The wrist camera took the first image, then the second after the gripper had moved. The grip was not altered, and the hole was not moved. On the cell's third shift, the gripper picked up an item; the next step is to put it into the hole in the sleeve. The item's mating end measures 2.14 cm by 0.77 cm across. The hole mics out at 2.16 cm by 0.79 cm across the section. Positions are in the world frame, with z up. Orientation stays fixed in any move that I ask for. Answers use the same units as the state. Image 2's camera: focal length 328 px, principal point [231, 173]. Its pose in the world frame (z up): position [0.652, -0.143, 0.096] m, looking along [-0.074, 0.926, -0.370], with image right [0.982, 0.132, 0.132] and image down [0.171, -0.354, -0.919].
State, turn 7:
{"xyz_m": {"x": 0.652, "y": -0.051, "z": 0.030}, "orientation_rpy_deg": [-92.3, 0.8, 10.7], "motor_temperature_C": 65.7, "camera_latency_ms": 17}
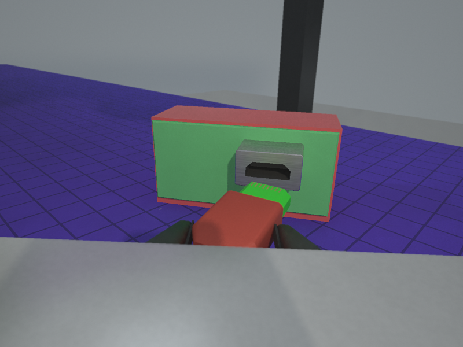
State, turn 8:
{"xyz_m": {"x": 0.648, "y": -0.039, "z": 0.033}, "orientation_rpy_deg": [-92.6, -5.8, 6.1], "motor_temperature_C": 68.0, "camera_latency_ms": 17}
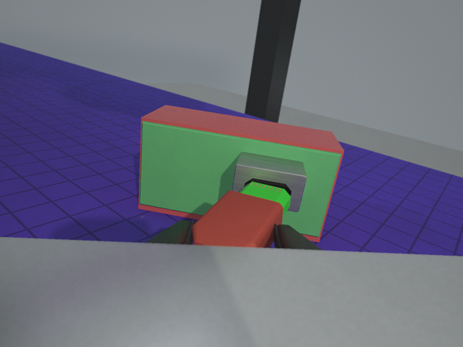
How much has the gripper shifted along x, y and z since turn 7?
{"x": -0.004, "y": 0.012, "z": 0.003}
